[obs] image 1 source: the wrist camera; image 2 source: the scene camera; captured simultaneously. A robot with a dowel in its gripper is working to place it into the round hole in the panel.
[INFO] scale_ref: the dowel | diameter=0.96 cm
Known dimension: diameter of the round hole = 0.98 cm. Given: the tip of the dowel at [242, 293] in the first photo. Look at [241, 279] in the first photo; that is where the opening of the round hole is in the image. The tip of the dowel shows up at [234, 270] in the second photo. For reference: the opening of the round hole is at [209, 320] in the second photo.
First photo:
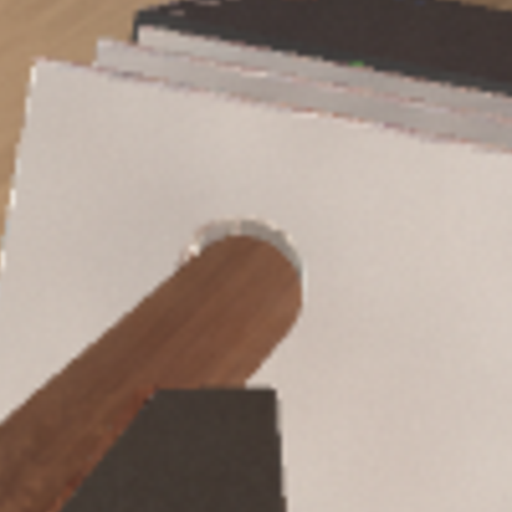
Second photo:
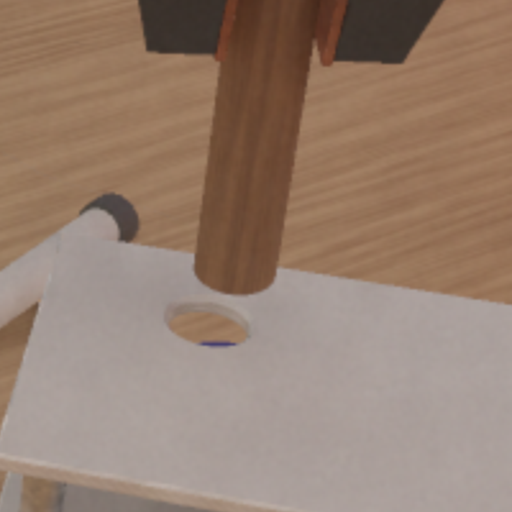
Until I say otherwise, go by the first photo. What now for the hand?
Tilt the dowel's back end 2 degrees right and 4 degrees up in the image, pivoting on its tip. Move the dowel 2.0 mm left and 0.5 mm down in the image. Then push it straight in.
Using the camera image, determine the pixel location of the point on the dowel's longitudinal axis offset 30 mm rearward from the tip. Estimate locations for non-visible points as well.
[96, 441]
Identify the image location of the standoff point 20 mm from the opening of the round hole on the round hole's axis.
[167, 344]
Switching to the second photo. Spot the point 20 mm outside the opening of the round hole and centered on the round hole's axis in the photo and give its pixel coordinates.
[234, 178]
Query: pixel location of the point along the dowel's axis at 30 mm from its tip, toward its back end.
[266, 53]
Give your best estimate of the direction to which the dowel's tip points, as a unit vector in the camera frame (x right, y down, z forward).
[0.04, 0.78, 0.63]
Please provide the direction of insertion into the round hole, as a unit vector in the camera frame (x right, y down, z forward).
[-0.01, 0.81, 0.58]
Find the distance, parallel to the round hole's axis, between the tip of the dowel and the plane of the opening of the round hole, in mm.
7.0 mm
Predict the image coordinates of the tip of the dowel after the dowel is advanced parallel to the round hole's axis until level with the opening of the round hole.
[225, 319]
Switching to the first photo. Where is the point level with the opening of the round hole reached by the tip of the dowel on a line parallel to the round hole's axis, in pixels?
[264, 273]
